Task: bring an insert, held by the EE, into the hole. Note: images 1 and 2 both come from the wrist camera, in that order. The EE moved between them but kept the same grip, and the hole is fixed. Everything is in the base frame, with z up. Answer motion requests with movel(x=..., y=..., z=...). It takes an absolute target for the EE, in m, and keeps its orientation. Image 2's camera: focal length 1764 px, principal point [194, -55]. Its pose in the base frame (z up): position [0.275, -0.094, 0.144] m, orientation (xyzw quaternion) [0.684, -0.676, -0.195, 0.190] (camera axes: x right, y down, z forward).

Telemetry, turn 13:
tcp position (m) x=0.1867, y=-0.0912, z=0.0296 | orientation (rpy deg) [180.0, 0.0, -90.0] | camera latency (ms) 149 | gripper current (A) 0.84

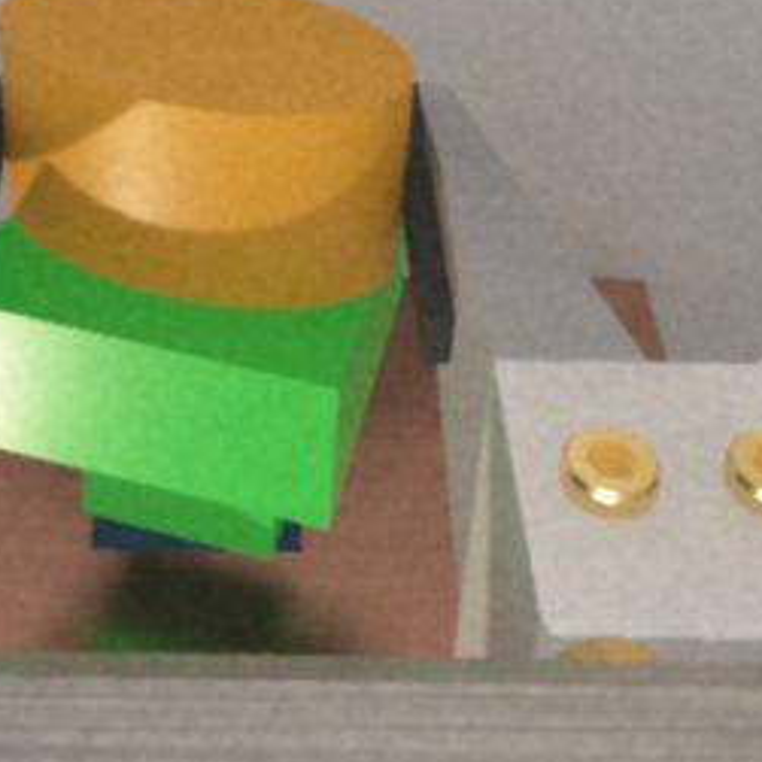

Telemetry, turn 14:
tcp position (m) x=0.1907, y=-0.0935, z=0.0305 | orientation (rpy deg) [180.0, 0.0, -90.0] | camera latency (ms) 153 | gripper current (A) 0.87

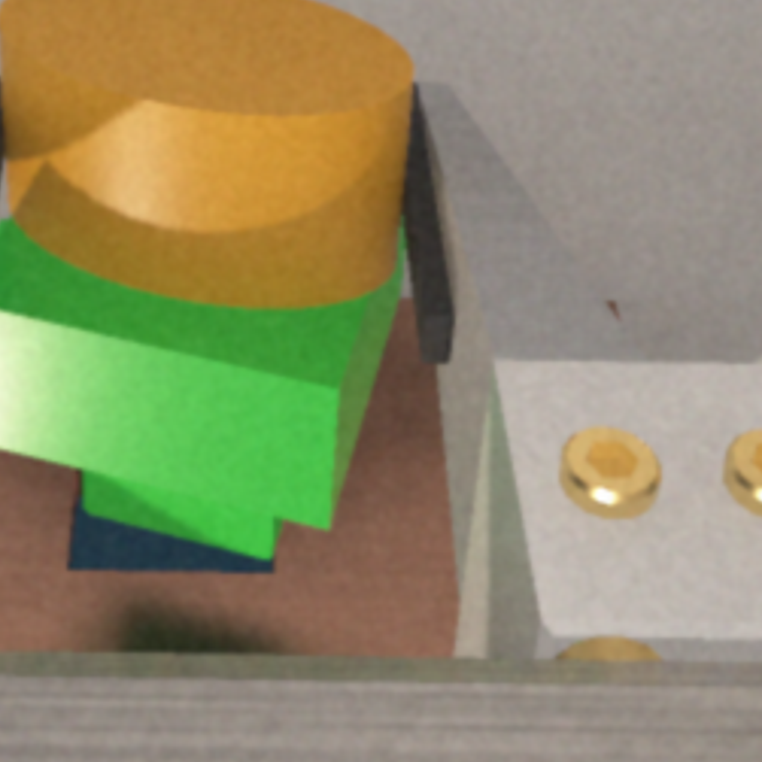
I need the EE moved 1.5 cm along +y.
movel(x=0.1907, y=-0.0785, z=0.0305)
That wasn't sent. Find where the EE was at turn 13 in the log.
x=0.1867, y=-0.0912, z=0.0296
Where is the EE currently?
x=0.1907, y=-0.0935, z=0.0305
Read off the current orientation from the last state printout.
[180.0, 0.0, -90.0]
